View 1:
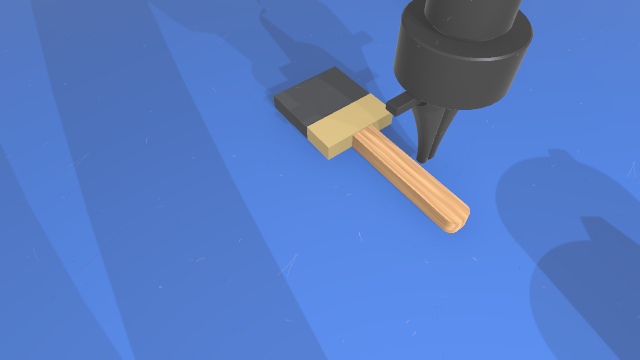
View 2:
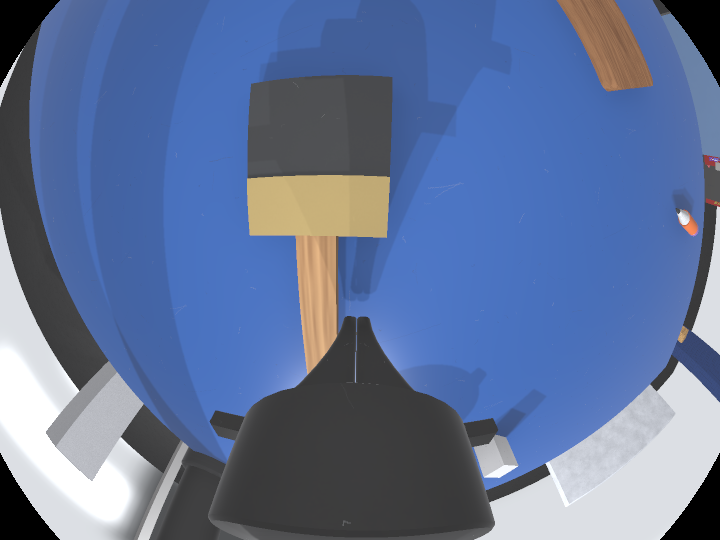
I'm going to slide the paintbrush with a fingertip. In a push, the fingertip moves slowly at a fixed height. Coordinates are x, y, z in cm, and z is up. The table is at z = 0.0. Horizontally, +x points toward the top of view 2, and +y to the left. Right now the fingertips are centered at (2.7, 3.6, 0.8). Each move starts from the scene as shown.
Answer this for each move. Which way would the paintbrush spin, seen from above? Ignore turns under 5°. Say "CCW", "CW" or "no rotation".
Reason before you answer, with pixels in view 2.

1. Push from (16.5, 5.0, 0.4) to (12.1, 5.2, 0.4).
Center of mass: (317, 216)
Path: (324, 43) to (320, 125)
The line of the push goes through the center of mass.
That leaves almost no lever to turn it.
Answer: no rotation

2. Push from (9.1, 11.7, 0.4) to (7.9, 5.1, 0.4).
Center of mass: (317, 216)
Path: (199, 202) to (322, 218)
Looking along the push, its line passes 0.1 cm right of the center of mass.
That leaves almost no lever to turn it.
Answer: no rotation

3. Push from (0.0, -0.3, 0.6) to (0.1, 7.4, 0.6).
Center of mass: (317, 216)
Path: (423, 355) to (292, 354)
Looking along the push, its line passes 7.9 cm left of the center of mass.
Pushing on the left turns it clockwise.
Answer: CW

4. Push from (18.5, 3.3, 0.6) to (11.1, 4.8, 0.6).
Center of mass: (317, 216)
Path: (361, 10) to (328, 147)
Looking along the push, its line passes 0.1 cm right of the center of mass.
That leaves almost no lever to turn it.
Answer: no rotation

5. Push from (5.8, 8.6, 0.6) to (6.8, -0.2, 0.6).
Center of mass: (317, 216)
Path: (256, 261) to (435, 241)
Looking along the push, its line passes 1.8 cm right of the center of mass.
Pushing on the right turns it counterclockwise.
Answer: CCW
